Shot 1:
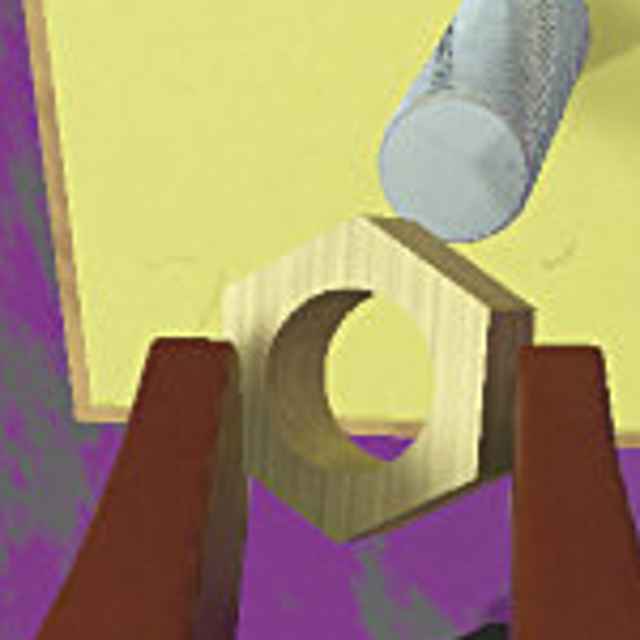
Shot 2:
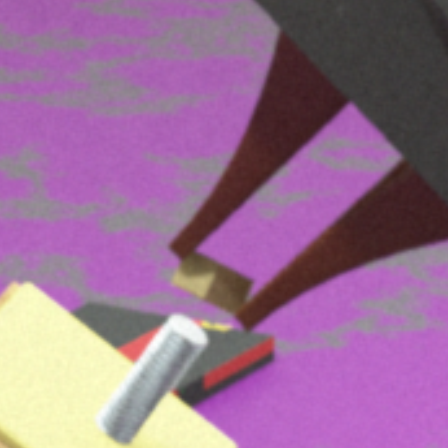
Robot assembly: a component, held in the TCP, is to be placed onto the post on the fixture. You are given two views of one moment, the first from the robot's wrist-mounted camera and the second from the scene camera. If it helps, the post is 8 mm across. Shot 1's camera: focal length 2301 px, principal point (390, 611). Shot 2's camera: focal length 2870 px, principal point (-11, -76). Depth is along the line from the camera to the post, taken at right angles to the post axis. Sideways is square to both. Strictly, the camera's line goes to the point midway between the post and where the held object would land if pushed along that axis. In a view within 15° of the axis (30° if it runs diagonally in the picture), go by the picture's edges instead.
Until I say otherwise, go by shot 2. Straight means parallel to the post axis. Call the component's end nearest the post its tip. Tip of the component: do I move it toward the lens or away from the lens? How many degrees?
Away from the lens, 22.6°
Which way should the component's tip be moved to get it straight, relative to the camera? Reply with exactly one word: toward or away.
away
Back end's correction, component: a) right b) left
a
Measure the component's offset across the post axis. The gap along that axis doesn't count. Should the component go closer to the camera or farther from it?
Farther
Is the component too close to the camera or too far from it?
Too close
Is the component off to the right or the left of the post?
It's off to the left.
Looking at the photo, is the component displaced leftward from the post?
Yes
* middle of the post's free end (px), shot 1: (453, 171)
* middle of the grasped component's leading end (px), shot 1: (405, 377)
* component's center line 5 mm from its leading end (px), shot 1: (364, 379)
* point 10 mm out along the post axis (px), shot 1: (415, 246)
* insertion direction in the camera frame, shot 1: [0.20, -0.50, 0.84]
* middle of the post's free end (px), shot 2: (189, 329)
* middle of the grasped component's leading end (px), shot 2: (204, 300)
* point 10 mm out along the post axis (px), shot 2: (221, 286)
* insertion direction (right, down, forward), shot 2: [-0.54, 0.78, 0.31]
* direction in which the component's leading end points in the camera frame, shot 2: [-0.45, 0.89, -0.10]
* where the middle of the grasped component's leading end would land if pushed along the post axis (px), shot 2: (175, 338)
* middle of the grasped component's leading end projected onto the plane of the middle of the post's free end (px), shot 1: (438, 304)
